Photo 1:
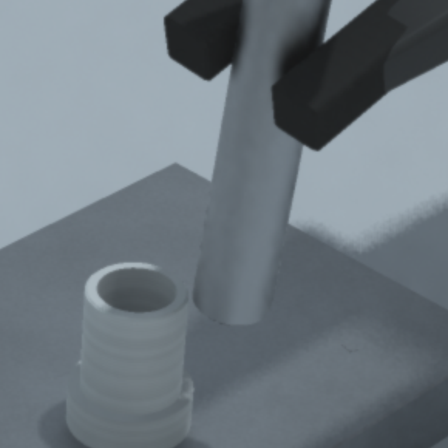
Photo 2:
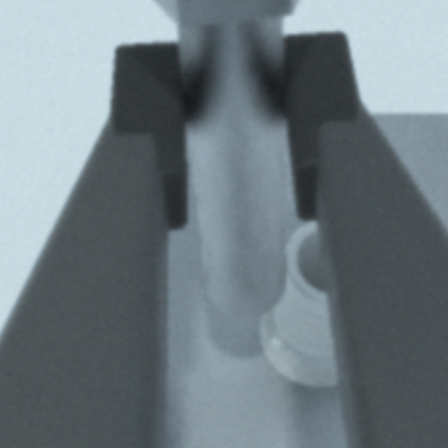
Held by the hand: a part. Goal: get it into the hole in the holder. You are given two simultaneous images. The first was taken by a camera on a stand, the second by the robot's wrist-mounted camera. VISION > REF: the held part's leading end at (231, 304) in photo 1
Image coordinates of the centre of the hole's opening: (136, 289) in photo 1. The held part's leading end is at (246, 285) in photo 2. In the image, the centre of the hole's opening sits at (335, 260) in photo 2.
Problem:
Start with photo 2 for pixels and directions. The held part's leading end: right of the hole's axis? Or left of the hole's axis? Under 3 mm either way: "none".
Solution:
Left
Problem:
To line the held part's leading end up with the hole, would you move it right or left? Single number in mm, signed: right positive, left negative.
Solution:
13
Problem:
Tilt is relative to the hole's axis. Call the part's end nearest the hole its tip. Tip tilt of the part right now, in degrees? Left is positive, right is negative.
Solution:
-6°
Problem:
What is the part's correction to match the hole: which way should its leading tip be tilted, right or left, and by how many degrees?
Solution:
Left, 6 degrees
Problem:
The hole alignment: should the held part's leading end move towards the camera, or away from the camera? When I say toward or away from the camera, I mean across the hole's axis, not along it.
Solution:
Away
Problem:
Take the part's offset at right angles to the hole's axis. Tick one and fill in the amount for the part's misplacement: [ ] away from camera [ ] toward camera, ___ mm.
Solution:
Toward camera, 9 mm
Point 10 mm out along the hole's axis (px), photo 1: (140, 237)
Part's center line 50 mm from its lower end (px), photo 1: (279, 43)
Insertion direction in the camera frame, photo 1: [-0.06, 0.85, 0.53]
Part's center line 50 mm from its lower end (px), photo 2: (234, 90)
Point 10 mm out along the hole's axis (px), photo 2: (343, 228)
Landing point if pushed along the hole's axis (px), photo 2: (245, 292)
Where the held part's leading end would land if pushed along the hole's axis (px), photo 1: (230, 317)
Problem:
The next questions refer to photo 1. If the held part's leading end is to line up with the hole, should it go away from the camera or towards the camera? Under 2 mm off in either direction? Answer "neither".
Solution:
Away
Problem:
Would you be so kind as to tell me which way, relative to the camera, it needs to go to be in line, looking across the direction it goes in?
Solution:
Away from the camera
